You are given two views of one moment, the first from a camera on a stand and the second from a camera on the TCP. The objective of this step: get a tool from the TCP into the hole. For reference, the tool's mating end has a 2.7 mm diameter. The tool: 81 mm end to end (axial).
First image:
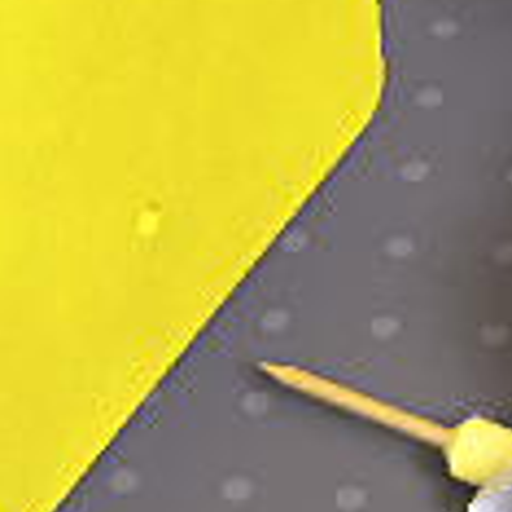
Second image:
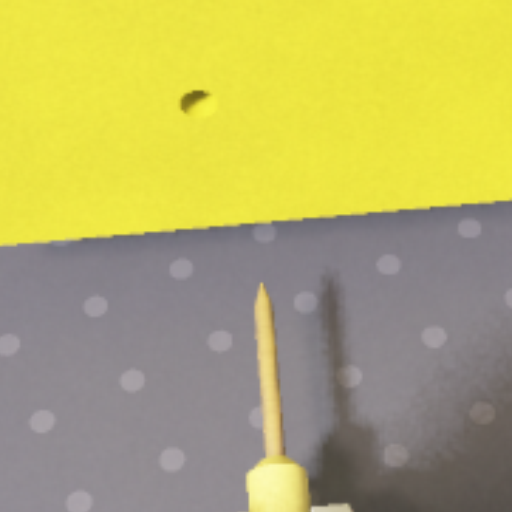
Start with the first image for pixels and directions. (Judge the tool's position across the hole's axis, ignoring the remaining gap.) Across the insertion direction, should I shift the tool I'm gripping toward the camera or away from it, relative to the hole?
I should shift it toward the camera.

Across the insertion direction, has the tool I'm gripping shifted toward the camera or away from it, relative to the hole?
It has shifted away from the camera.

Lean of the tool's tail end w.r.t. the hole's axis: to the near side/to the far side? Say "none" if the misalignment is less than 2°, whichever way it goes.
none

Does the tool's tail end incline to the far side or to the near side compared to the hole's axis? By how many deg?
0°
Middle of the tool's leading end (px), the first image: (261, 365)
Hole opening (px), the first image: (148, 221)
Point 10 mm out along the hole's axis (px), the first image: (216, 247)
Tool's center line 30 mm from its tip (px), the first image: (465, 446)
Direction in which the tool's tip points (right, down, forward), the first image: [-0.84, -0.33, 0.43]
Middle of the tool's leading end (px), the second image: (261, 283)
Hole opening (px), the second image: (198, 104)
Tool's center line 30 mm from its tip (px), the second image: (277, 474)
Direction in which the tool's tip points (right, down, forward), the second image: [-0.09, -0.92, 0.38]
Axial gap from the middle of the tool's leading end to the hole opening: 10.3 mm
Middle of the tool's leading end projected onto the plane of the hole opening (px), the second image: (257, 223)
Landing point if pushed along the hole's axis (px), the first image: (194, 338)

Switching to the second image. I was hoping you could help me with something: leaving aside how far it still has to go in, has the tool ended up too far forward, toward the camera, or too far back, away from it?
back

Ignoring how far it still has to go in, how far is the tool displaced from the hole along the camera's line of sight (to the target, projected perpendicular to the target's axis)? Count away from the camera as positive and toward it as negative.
+25.7 mm

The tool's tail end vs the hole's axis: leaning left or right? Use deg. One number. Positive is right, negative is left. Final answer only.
0
